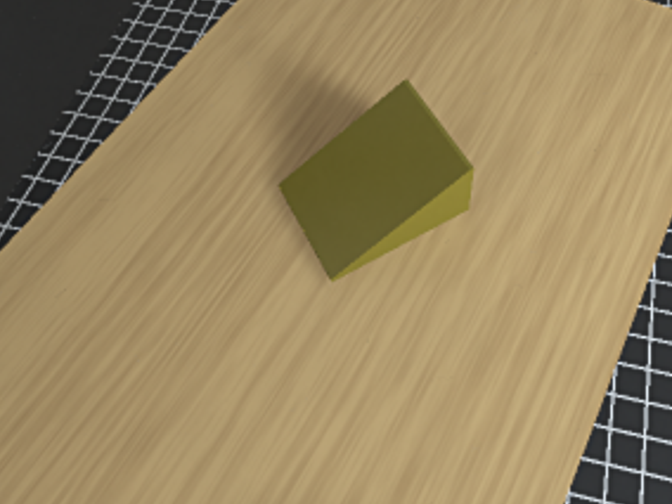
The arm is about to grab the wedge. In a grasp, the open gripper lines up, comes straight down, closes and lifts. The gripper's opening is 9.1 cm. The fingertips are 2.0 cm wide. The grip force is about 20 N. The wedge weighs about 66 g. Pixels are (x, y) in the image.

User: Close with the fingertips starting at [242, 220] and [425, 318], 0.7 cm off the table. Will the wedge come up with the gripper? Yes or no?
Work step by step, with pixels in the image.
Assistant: Way in: clear.
The fingers overlap it by 0.3 cm from their tips.
They meet a corner or a slope.
That's too steep for friction to hold.
Answer: No
